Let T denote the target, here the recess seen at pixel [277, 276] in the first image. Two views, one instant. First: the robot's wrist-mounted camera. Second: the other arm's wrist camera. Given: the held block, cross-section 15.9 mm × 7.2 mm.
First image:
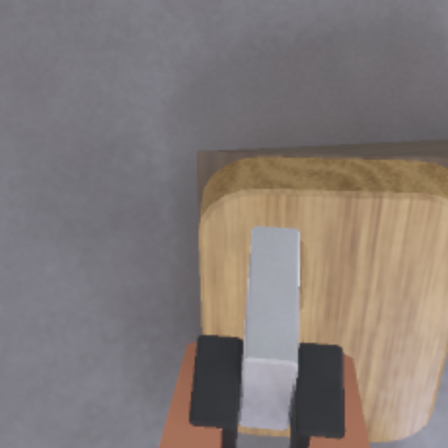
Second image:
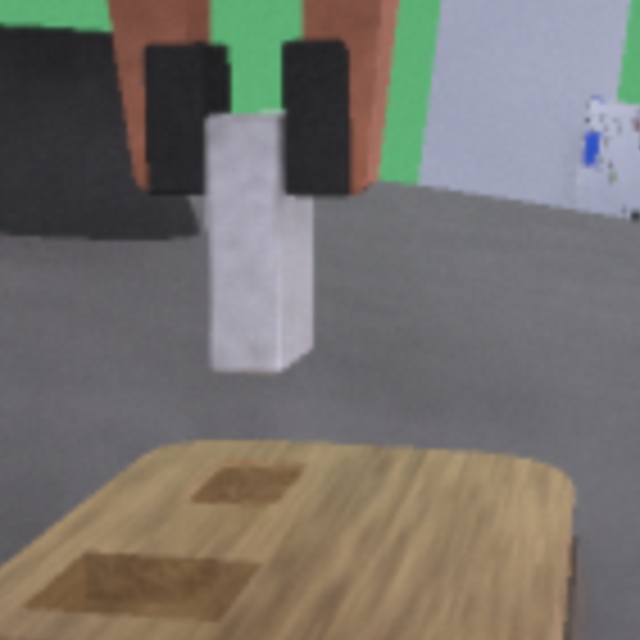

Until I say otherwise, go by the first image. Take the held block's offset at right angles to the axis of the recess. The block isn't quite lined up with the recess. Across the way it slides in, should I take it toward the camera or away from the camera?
away

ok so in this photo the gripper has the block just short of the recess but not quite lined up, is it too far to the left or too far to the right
too far to the left
